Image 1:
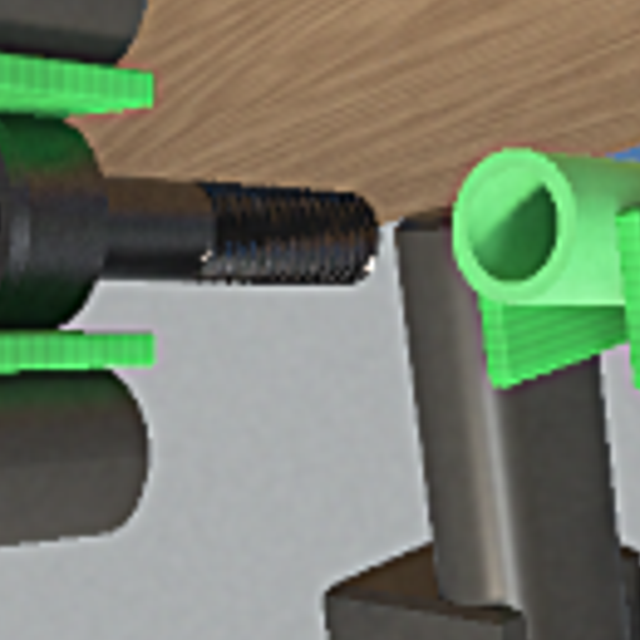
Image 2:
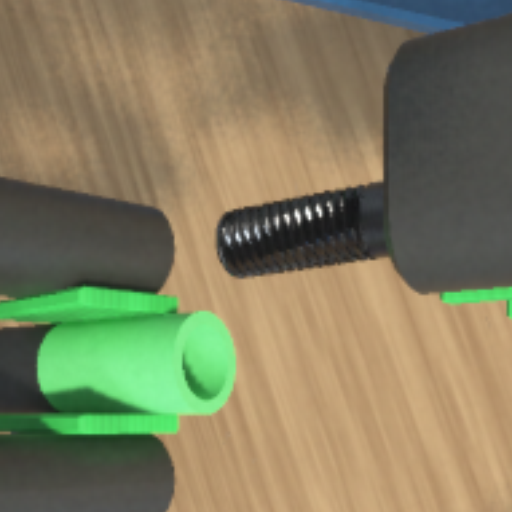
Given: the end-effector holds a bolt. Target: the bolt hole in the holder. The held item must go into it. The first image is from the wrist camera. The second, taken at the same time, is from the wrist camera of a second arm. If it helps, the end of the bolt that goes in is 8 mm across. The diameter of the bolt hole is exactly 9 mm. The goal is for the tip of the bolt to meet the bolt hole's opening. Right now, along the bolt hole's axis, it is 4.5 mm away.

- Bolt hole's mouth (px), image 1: [512, 226]
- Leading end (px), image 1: [348, 239]
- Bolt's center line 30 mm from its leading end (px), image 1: [49, 224]
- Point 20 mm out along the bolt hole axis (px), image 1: [337, 217]
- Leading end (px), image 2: [233, 244]
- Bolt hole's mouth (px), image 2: [205, 362]
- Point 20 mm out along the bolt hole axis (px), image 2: [357, 356]
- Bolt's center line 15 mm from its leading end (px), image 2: [350, 225]
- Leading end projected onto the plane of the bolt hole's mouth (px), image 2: [202, 249]
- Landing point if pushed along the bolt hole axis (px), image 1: [385, 240]
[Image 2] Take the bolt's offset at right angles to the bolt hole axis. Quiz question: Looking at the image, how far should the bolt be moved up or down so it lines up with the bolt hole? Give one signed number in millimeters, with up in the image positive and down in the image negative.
-13.3 mm
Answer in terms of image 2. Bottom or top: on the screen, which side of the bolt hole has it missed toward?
top
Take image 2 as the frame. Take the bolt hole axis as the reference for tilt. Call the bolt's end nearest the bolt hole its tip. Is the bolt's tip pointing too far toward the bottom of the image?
Yes
